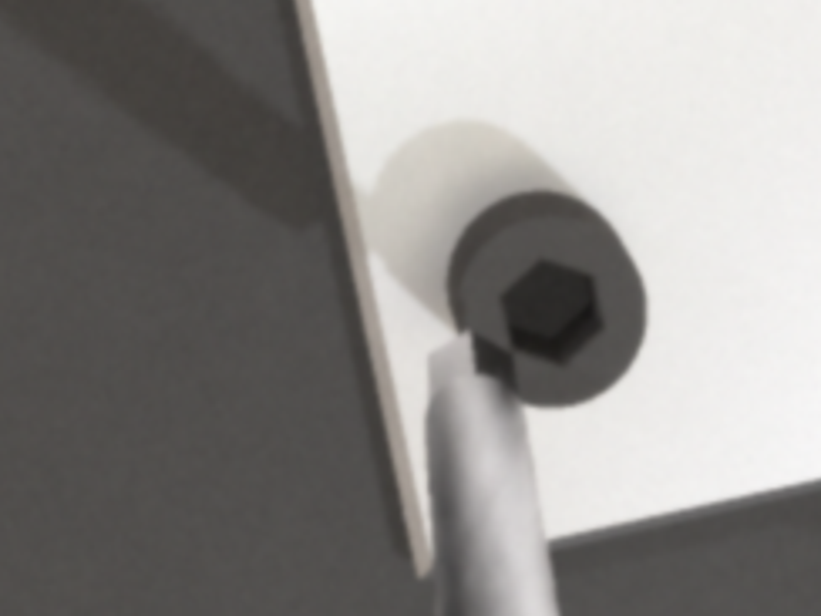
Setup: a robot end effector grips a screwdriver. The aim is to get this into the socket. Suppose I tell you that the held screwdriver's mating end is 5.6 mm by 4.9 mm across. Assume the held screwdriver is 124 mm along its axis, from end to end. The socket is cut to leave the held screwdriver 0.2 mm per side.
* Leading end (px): [469, 377]
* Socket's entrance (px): [552, 312]
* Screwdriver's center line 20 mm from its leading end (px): [481, 479]
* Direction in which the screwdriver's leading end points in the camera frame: [0.00, -0.02, 1.00]
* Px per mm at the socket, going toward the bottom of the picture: 17.5
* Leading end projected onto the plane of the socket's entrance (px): [464, 362]
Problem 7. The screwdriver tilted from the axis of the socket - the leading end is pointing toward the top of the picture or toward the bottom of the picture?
Up
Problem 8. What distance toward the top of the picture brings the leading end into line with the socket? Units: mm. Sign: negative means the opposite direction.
3
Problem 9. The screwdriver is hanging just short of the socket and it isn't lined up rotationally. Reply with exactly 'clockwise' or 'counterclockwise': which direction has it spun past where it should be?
clockwise
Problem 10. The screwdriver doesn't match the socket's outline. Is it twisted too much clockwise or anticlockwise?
clockwise
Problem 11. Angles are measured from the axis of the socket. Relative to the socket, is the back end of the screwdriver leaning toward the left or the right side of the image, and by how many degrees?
Toward the left side, 3 degrees
